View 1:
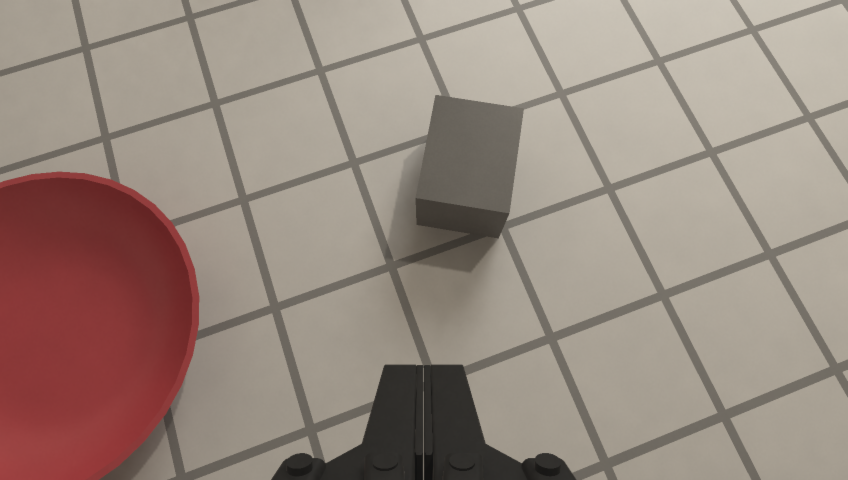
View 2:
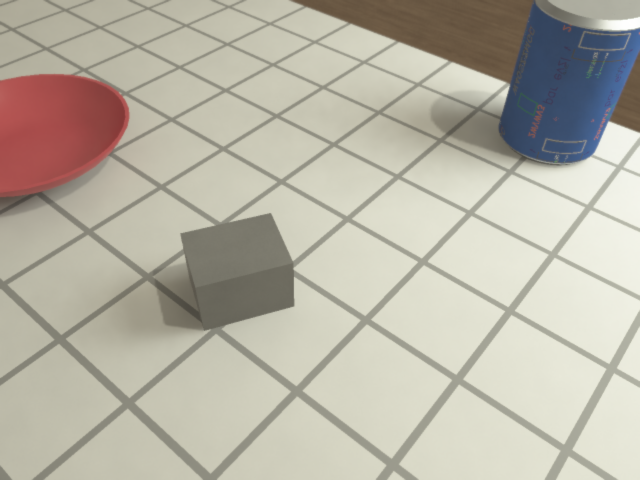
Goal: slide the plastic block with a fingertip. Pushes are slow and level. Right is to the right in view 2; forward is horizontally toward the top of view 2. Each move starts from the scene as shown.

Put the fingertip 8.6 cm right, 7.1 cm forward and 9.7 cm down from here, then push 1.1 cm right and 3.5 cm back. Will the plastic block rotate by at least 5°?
Yes

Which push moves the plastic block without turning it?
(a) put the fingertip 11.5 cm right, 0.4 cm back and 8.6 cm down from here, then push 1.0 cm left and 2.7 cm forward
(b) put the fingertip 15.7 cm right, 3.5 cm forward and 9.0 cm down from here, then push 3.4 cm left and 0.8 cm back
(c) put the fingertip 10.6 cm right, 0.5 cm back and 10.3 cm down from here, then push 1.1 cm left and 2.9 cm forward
(a)

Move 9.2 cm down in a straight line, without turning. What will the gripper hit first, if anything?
Nothing

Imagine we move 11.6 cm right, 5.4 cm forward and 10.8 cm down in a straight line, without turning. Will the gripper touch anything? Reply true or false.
true
